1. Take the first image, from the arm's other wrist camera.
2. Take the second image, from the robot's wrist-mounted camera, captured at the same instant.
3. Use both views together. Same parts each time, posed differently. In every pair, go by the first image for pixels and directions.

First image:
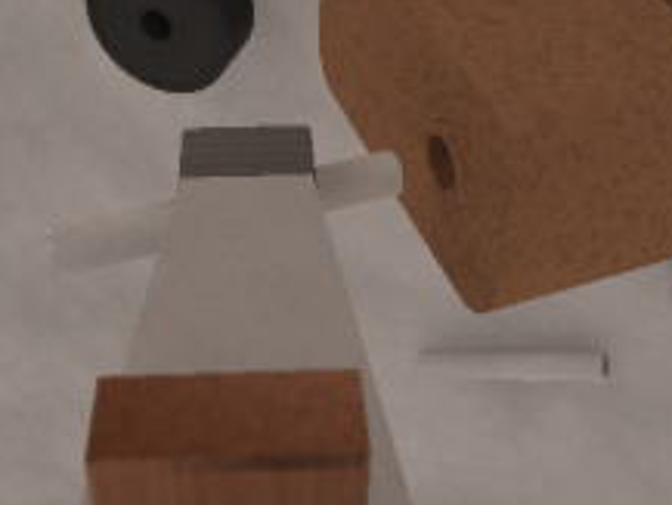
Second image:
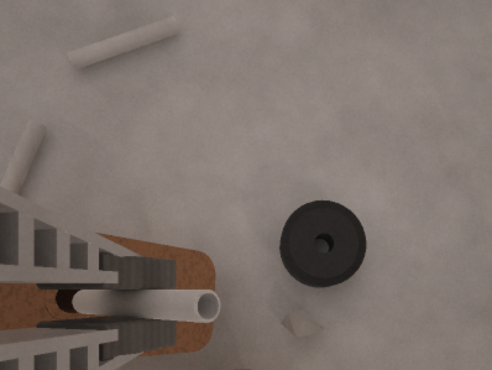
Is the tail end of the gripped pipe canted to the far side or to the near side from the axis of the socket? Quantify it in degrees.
0 degrees

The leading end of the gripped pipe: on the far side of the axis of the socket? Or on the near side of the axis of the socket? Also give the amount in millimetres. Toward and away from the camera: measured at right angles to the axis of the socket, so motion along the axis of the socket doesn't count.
near side, 1 mm

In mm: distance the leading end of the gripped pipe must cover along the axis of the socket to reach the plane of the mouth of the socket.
9 mm

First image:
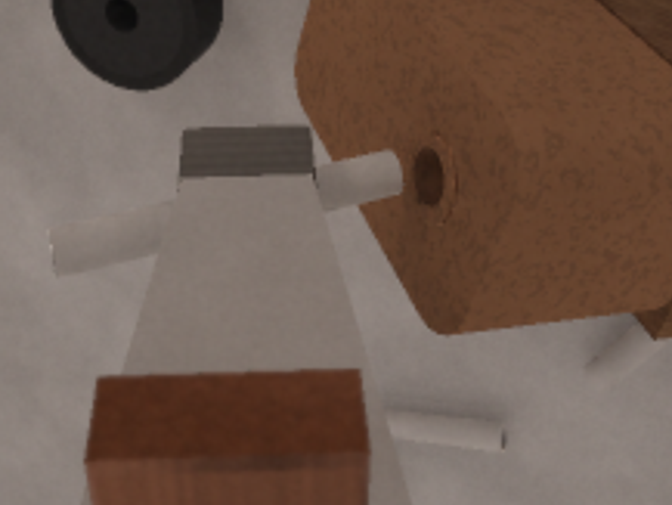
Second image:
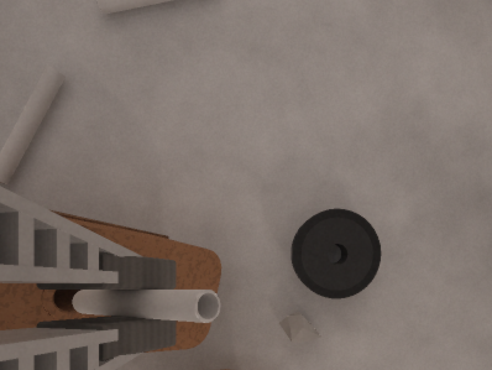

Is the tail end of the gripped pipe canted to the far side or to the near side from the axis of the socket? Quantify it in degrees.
far side, 8 degrees

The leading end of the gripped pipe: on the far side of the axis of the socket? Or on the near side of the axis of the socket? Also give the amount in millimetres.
far side, 1 mm

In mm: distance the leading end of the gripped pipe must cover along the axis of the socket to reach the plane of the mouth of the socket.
5 mm

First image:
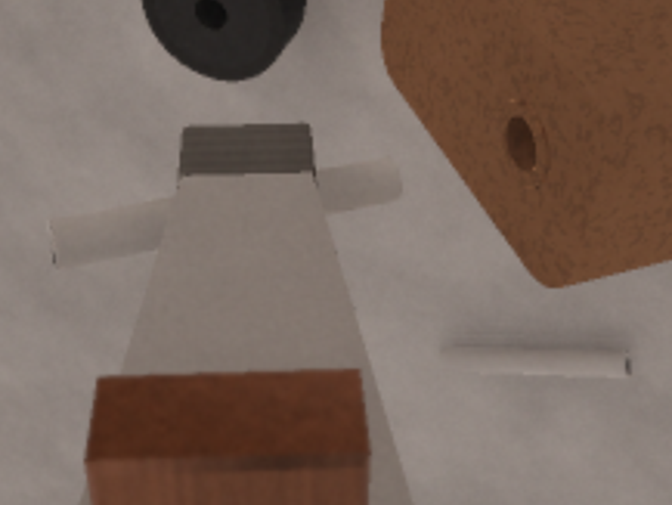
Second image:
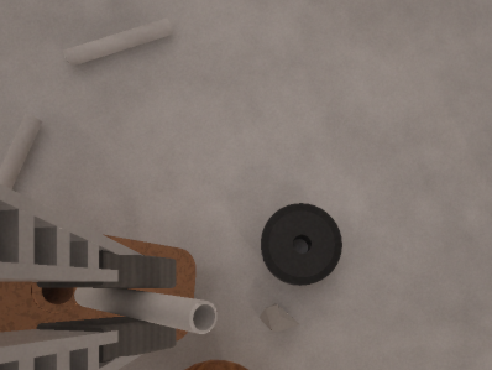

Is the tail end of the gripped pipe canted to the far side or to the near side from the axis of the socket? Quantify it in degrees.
near side, 2 degrees

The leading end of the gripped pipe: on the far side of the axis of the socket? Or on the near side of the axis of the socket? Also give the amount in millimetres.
near side, 2 mm

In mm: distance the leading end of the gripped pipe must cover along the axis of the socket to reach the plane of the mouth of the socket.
25 mm
